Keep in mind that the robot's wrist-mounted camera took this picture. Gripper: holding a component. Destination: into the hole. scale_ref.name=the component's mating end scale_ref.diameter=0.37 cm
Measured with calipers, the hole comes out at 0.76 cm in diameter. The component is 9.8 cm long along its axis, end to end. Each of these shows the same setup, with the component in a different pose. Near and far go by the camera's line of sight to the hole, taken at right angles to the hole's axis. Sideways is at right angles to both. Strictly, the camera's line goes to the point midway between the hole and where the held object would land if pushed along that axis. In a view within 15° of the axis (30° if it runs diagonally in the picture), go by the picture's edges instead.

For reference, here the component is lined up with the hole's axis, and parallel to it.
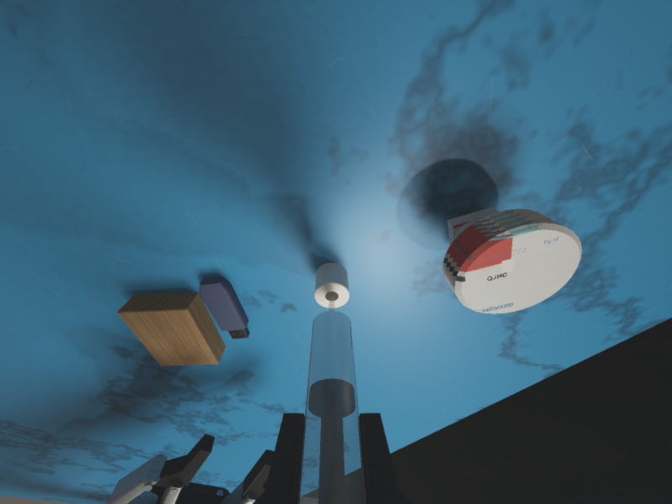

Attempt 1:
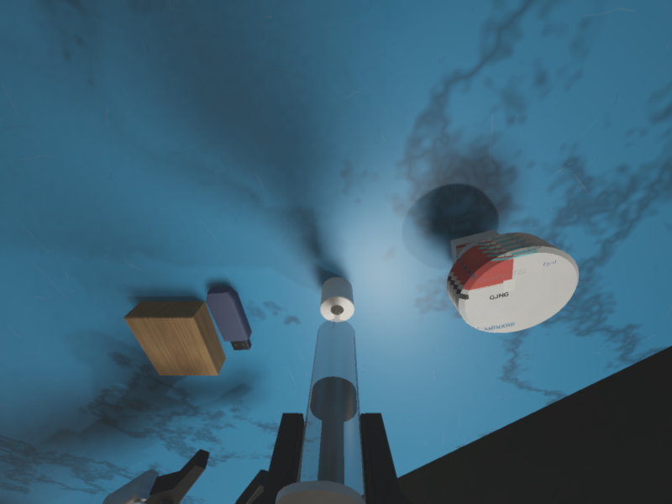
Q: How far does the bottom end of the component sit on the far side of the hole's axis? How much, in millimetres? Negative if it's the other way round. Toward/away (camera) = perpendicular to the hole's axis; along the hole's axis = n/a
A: 1.5
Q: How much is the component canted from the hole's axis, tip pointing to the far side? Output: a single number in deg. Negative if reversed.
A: 6.1
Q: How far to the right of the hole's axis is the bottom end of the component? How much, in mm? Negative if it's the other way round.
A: 0.0
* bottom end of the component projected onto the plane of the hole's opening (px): (337, 311)

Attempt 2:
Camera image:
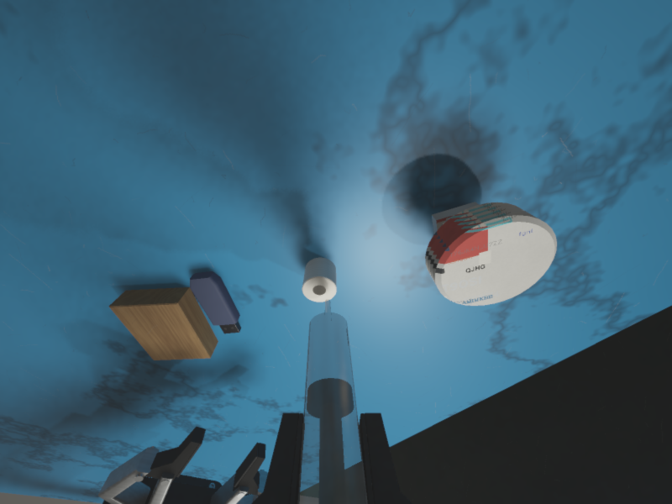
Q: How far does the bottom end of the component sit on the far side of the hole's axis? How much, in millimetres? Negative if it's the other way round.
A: 2.9
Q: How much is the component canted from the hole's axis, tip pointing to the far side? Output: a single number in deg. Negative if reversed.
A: 2.0
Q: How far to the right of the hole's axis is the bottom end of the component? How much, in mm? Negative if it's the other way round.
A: 5.0
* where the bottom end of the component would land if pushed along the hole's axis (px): (327, 294)

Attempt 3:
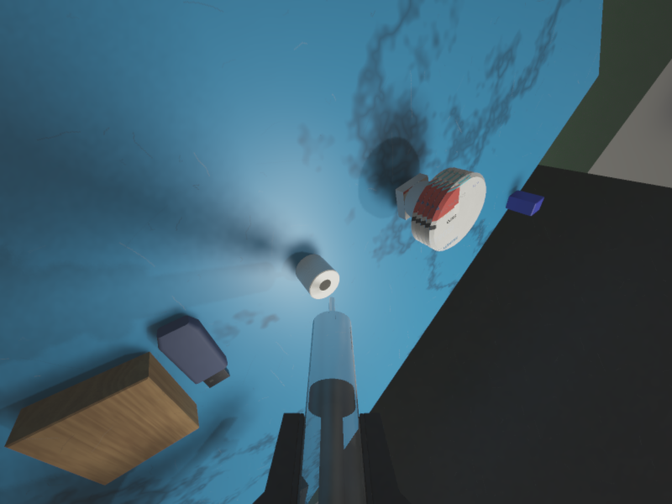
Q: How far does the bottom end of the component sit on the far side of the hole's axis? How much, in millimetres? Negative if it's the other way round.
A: 4.4
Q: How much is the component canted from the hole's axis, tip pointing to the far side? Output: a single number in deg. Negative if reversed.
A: 16.5
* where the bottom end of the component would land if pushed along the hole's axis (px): (325, 291)

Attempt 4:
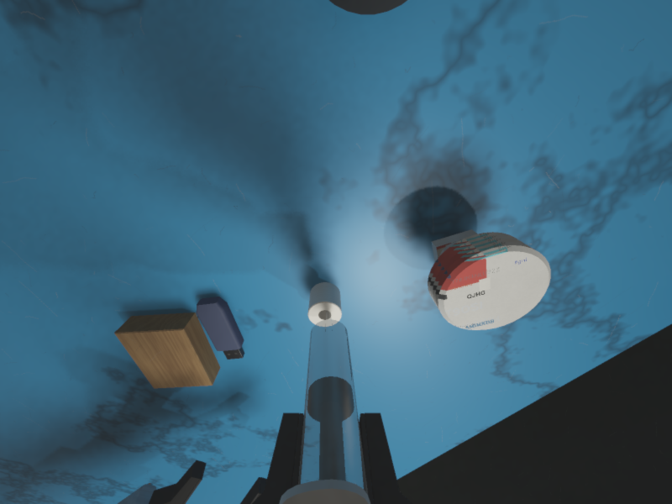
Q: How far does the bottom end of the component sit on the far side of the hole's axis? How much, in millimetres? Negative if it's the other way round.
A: -2.1
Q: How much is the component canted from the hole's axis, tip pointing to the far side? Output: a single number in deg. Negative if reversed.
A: 6.3
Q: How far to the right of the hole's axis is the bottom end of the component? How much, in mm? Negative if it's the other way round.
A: 2.2
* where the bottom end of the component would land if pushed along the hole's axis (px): (328, 312)

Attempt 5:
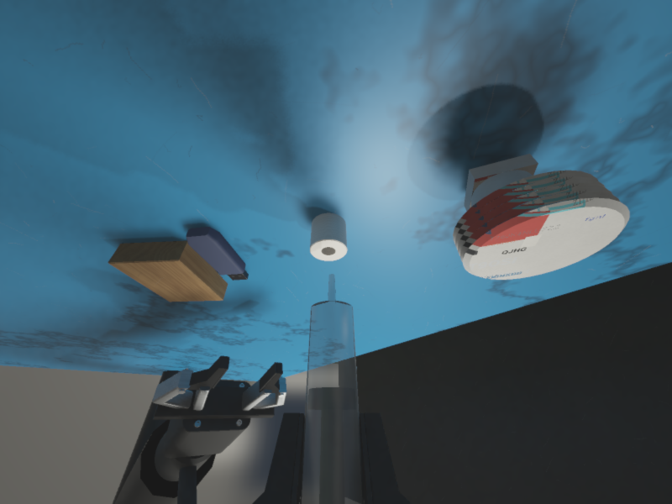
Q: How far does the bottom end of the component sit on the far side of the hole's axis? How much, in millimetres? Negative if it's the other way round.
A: -0.2
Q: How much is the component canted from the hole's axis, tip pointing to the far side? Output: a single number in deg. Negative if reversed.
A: -0.1
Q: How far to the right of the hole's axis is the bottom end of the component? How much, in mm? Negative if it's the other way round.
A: 1.8
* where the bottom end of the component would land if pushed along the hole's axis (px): (331, 251)

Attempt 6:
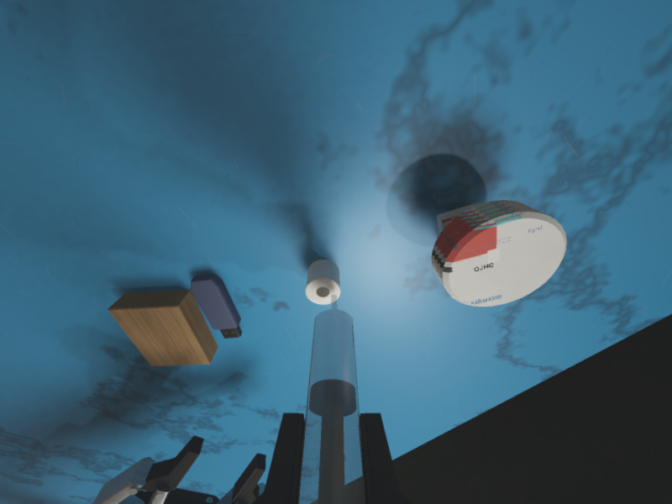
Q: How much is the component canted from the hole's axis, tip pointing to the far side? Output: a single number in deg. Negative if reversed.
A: -4.2
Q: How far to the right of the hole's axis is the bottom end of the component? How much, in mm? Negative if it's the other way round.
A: 6.2
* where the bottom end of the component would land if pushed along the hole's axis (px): (334, 292)

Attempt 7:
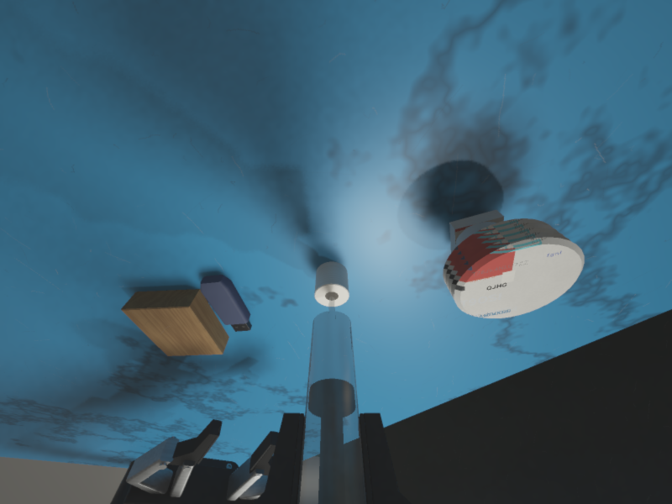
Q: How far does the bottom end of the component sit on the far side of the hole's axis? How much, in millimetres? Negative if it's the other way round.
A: -1.2
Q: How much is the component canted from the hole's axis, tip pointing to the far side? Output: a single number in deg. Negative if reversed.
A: 5.3
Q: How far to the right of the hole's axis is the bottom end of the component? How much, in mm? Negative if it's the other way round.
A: 0.1
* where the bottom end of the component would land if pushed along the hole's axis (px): (331, 294)
